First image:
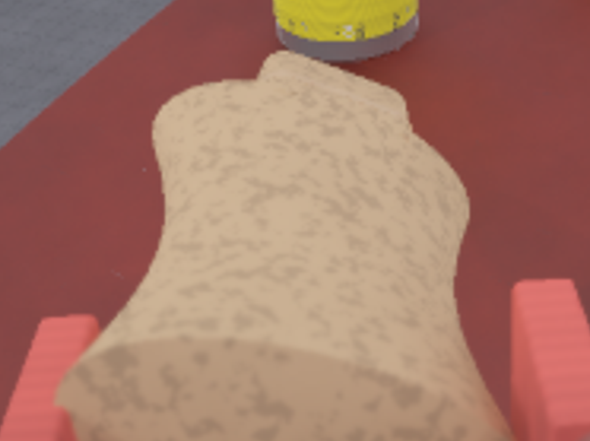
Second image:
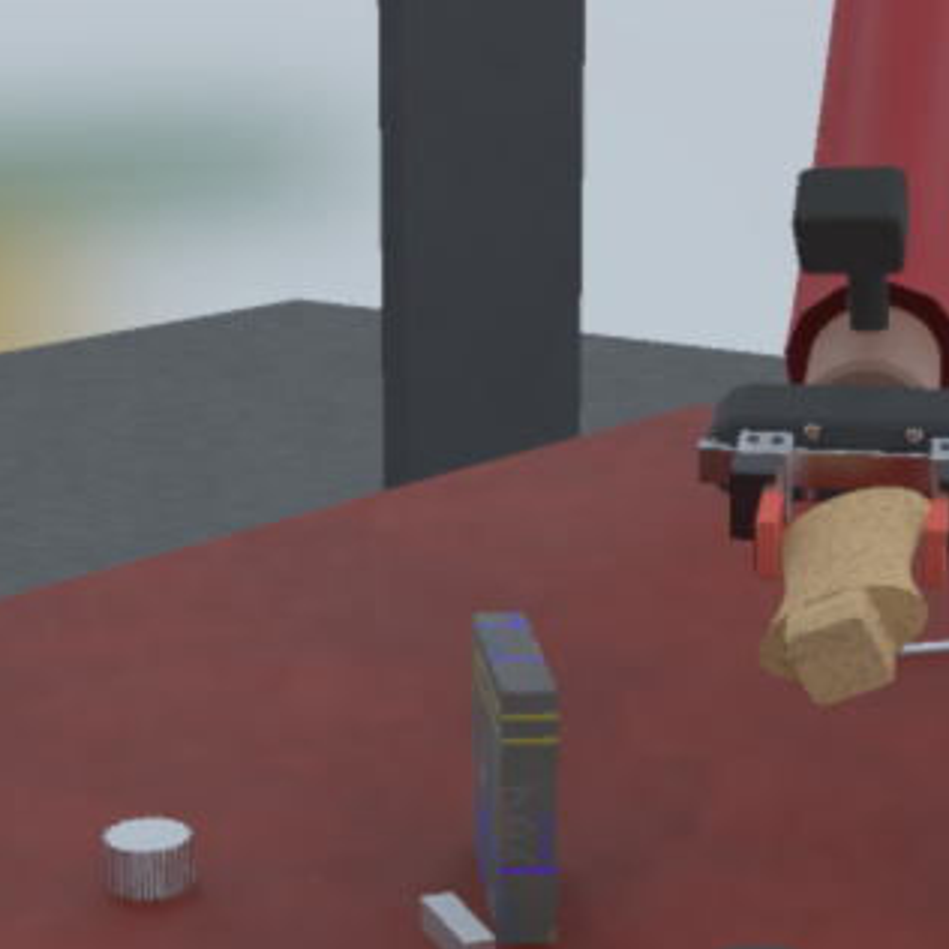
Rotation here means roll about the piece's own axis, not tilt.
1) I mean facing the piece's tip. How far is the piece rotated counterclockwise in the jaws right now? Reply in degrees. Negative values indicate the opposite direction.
26.3

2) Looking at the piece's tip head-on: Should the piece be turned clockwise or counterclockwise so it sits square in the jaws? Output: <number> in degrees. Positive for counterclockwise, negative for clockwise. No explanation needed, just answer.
-26.3

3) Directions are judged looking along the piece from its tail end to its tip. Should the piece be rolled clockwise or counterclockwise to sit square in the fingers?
counterclockwise
